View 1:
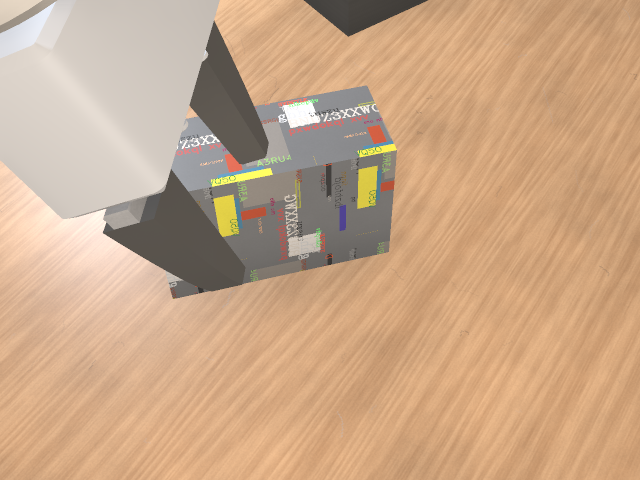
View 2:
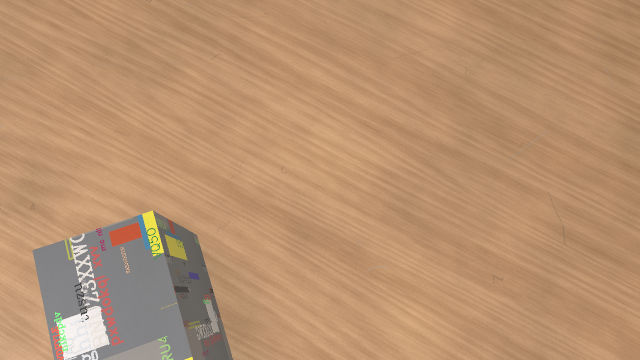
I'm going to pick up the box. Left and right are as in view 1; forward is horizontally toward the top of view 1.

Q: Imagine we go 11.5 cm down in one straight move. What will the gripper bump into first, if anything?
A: The box
